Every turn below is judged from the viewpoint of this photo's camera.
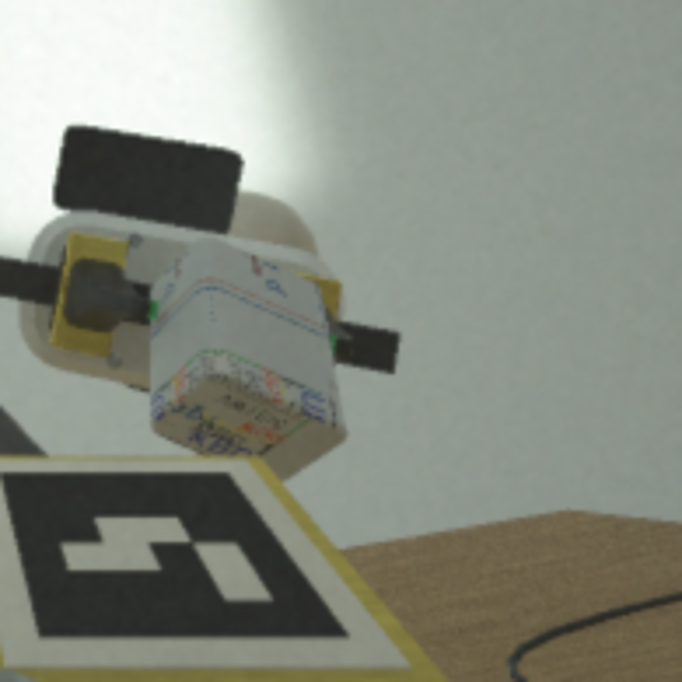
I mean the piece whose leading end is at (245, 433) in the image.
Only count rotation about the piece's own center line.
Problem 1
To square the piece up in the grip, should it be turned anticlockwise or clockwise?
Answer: Anticlockwise
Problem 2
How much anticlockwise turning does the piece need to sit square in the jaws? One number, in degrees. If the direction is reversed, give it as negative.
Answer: 18.7
